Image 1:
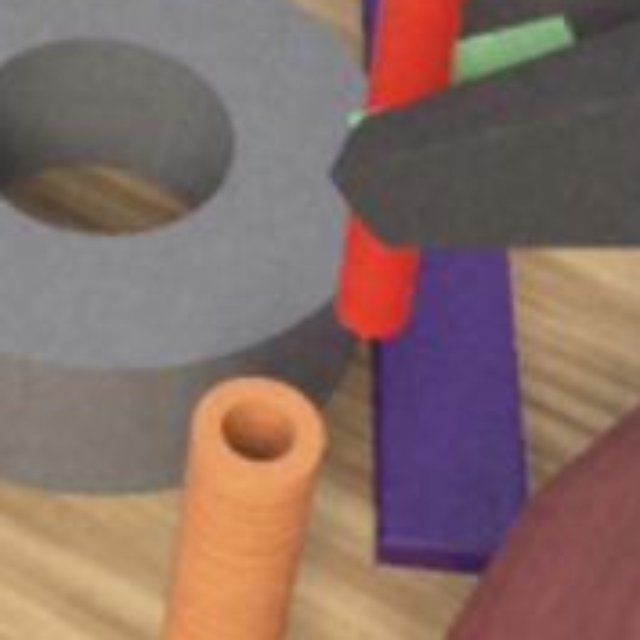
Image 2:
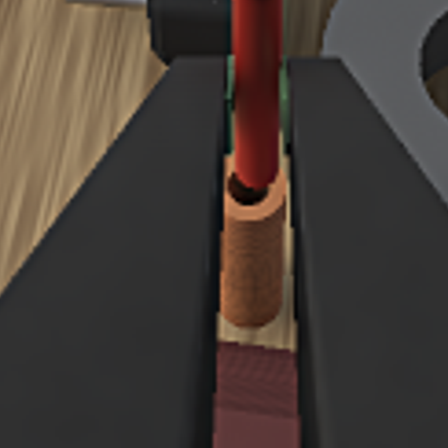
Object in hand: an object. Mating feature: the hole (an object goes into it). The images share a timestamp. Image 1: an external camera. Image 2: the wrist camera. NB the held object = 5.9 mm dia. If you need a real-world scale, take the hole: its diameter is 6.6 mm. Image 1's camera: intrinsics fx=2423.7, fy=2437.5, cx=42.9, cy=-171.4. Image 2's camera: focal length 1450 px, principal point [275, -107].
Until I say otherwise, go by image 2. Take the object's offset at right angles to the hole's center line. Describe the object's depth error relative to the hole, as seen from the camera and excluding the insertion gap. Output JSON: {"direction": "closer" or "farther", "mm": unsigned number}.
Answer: {"direction": "closer", "mm": 7.1}

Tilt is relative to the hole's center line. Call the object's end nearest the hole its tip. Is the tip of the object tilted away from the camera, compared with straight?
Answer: No

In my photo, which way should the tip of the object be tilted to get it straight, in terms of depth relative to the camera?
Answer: Away from the camera

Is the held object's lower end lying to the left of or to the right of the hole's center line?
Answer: Right

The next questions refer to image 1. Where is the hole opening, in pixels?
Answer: [258, 430]

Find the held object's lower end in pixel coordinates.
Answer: [371, 308]

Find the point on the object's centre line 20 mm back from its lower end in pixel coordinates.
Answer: [400, 133]

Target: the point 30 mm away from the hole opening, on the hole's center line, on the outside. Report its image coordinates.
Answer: [300, 194]

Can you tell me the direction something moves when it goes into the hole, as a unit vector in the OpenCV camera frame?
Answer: [-0.06, 0.77, 0.63]

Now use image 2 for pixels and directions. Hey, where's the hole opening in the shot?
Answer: [248, 185]

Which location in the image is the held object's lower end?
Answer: [257, 169]

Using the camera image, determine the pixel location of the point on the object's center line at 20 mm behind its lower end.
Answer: [257, 90]

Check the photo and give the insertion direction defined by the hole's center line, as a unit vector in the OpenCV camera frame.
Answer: [-0.01, 0.62, 0.78]

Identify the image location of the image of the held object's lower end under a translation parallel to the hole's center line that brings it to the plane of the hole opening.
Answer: [257, 229]

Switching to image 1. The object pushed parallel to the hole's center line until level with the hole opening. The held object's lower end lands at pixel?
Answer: [340, 451]
